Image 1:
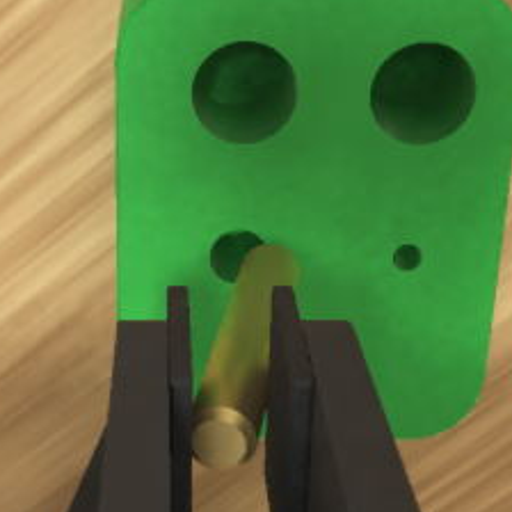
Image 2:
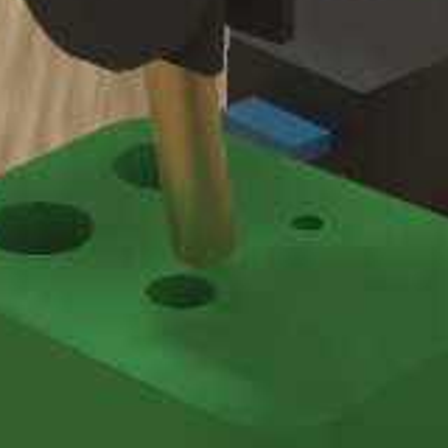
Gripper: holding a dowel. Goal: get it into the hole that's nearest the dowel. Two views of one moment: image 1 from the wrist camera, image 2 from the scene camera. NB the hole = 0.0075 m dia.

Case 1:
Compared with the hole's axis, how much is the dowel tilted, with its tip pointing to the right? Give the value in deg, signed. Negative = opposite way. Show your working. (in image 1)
Tip at [271, 267]
30 mm back along its center line: [236, 385]
If it were straight, that would be at [295, 386]
The difference has a component of 58.4 px to the left
At about 9.69 px/mm, that's 58.4 / 9.69 = 6.0 mm
Its tail end leans asin(6.0 / 30) = 12° that way, so its tip points to the right
Answer: +12
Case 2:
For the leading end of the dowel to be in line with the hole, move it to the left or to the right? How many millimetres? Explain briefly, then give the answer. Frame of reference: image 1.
Tip at [271, 267], hole at [238, 257]
Gap along the axis ≈ 3.3 mm
Pushed straight in, it lands at [269, 257]
Its miss has a component of 30.0 px to the right
Scale that way ≈ 7.9 px/mm
Offset = 30.0 / 7.9 = 3.8 mm
Answer: left, 3.8 mm
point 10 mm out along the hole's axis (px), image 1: [243, 290]
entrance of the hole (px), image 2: [181, 291]
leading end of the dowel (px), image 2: [205, 251]
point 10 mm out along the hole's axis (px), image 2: [181, 208]
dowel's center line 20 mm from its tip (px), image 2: [182, 97]
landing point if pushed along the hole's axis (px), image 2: [205, 278]
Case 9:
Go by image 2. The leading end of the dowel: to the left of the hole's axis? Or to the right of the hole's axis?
right
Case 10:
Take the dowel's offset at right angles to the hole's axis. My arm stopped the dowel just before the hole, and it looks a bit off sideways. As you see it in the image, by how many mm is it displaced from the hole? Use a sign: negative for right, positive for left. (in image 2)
-2.5 mm
